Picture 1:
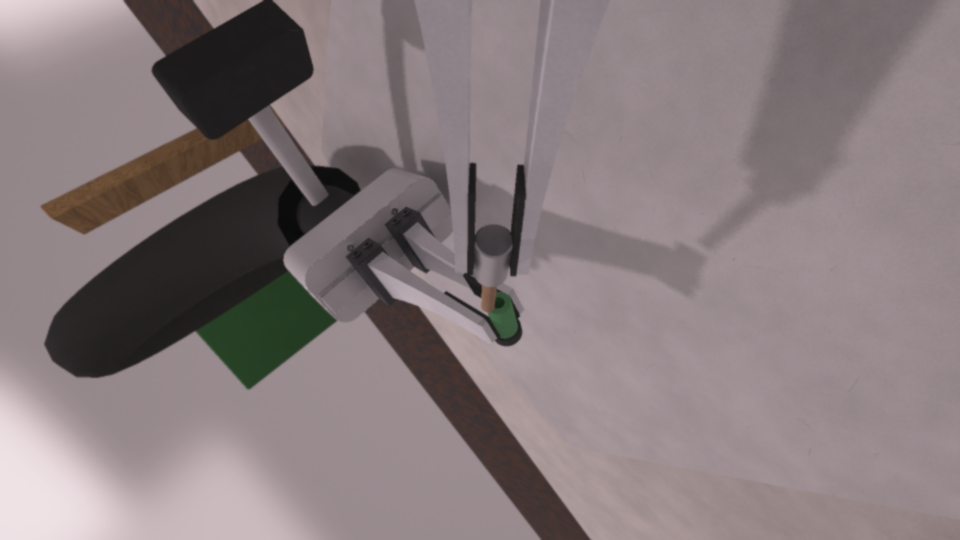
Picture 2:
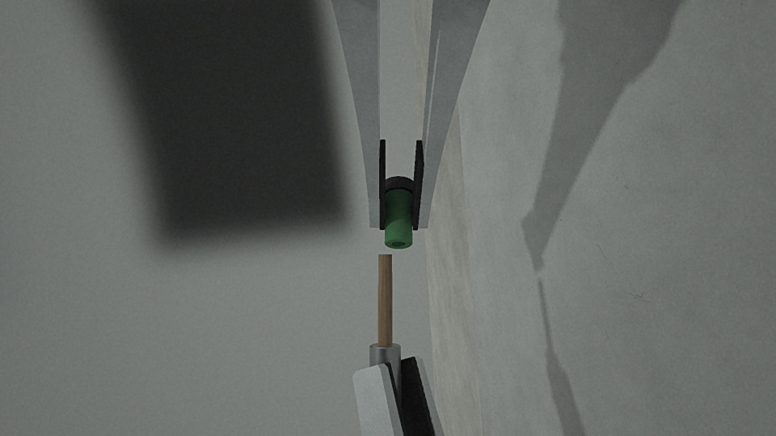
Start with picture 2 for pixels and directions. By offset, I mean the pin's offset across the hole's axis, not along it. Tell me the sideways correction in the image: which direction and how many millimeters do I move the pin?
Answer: Right, 5.2 mm
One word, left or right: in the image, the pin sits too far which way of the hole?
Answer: left
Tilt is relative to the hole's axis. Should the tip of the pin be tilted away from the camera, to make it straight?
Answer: Yes
